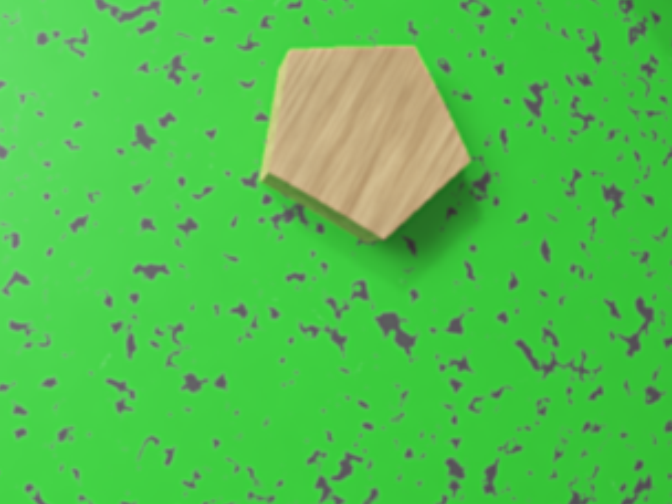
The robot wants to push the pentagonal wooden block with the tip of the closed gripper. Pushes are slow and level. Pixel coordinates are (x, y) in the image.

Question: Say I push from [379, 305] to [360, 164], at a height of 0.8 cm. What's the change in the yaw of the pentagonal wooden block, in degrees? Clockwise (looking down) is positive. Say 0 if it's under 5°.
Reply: 0

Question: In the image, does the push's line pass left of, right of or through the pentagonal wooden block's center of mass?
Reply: Through it

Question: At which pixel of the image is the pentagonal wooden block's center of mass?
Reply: [359, 137]

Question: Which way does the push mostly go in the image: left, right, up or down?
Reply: up
